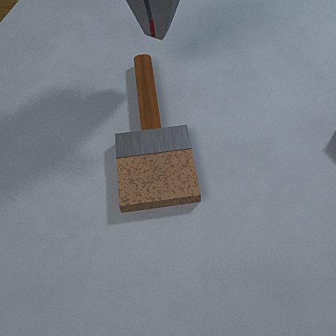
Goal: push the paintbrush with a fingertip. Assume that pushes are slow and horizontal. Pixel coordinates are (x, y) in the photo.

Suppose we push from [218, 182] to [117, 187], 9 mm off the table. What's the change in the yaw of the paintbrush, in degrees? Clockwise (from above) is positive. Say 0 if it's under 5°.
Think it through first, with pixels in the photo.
In the photo, it goes mostly left.
The center of mass is at [152, 139].
The push's line passes below the center of mass.
Pushing left, below the center of mass, turns it clockwise.
Answer: 39
